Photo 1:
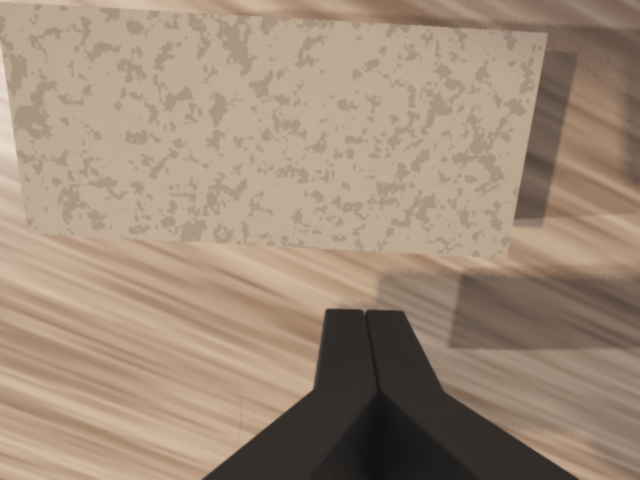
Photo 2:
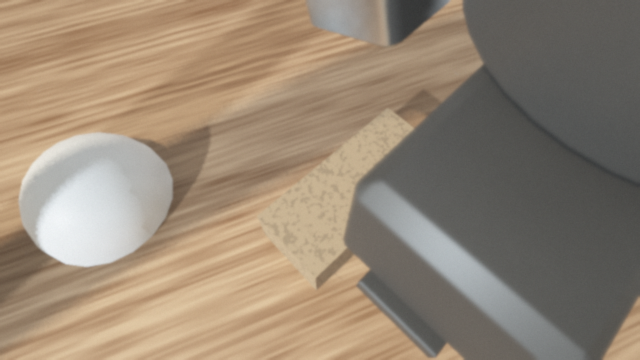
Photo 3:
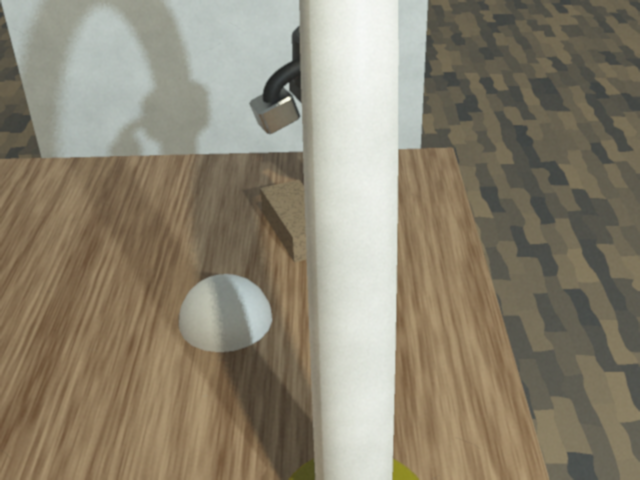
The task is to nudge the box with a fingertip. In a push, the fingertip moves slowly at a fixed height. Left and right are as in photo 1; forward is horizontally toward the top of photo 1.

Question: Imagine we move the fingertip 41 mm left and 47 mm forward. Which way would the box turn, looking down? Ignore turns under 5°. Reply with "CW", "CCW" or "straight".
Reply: CW
